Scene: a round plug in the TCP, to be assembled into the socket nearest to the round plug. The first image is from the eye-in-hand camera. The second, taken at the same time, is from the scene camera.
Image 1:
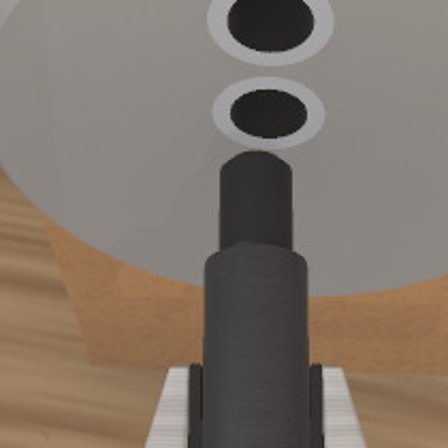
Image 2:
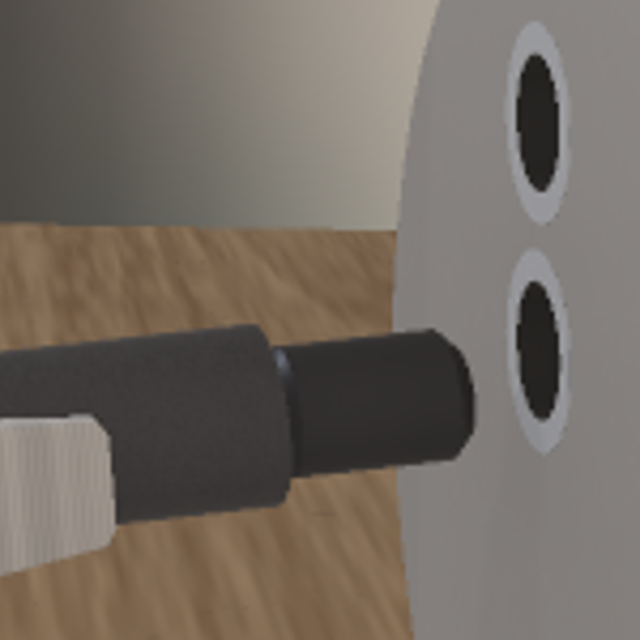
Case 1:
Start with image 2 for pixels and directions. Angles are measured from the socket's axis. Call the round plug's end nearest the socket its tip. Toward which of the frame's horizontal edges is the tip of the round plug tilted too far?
Toward the top edge
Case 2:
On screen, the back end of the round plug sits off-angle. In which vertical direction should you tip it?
Up
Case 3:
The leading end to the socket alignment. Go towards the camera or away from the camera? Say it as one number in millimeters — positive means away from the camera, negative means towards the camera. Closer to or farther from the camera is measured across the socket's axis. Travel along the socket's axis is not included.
-1.9
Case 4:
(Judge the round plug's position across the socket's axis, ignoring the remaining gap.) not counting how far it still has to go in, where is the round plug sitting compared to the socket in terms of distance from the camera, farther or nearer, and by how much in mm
farther, 1.9 mm
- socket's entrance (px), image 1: [268, 114]
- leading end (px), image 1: [255, 163]
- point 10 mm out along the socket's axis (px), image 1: [266, 183]
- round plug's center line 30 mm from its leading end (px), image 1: [255, 393]
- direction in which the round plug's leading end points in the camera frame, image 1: [0.00, -0.96, 0.28]
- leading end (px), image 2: [460, 392]
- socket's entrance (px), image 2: [538, 350]
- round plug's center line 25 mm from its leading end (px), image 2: [109, 432]
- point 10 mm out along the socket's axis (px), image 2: [396, 352]
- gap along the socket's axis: 5.1 mm
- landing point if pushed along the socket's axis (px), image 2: [532, 391]
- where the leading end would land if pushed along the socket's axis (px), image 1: [257, 129]
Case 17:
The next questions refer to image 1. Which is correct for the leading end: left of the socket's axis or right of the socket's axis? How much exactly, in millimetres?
left, 1.3 mm
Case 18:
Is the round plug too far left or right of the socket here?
left
